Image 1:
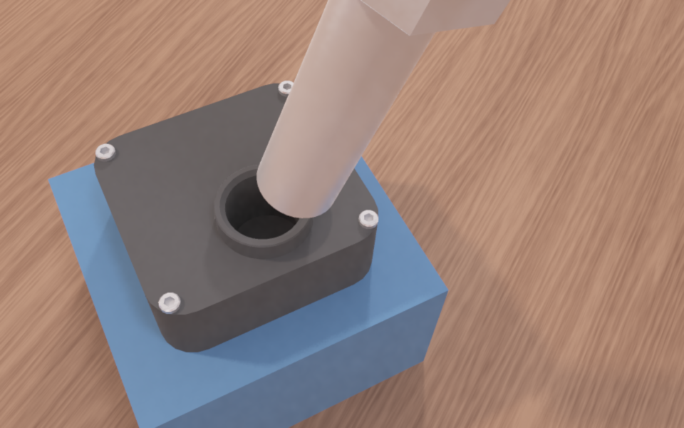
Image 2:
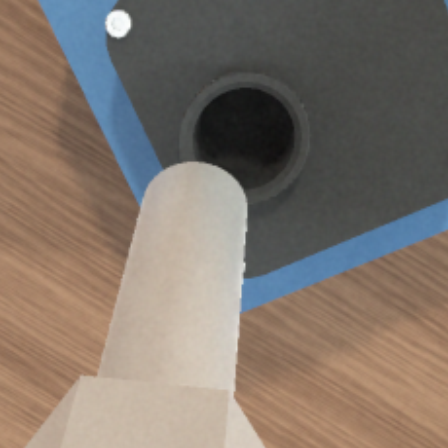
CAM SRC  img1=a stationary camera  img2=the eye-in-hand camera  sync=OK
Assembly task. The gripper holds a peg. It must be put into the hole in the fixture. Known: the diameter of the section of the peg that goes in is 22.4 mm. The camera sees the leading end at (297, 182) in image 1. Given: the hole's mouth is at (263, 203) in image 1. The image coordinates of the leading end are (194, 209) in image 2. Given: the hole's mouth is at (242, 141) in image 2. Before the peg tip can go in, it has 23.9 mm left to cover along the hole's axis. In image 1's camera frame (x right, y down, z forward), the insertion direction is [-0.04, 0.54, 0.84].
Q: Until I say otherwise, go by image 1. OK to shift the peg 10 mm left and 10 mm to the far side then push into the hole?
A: Not yet. Tilt the peg's tail end 17 deg left, pivoting on its leading end. Then make that move, and slide it straight in.
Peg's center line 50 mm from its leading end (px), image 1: (361, 55)
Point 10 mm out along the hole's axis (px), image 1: (261, 184)
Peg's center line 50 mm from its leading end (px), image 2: (169, 359)
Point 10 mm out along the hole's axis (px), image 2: (241, 148)
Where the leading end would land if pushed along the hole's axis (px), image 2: (202, 186)
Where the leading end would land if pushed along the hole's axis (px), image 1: (298, 228)
